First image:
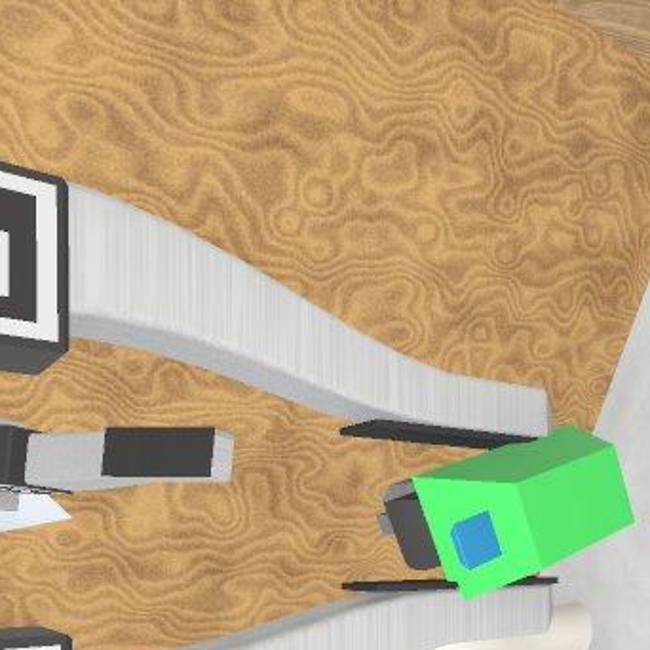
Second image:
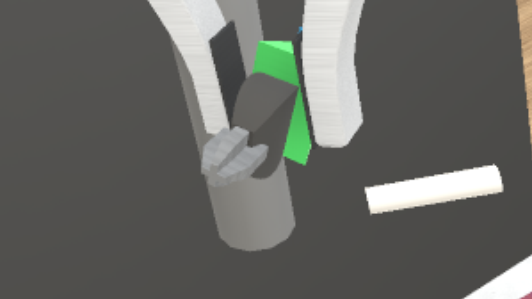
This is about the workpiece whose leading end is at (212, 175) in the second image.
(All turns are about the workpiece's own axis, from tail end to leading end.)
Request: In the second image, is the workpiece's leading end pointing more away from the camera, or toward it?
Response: Toward
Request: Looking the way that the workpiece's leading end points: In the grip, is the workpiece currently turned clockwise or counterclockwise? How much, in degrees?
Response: Counterclockwise, 21 degrees
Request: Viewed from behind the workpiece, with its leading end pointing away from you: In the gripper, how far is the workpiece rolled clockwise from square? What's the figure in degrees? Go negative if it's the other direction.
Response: -21
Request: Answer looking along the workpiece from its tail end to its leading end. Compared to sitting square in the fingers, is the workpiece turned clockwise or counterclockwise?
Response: Counterclockwise
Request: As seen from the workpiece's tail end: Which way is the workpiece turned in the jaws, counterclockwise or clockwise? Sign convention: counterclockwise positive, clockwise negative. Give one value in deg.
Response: 21
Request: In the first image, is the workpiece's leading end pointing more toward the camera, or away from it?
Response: Away
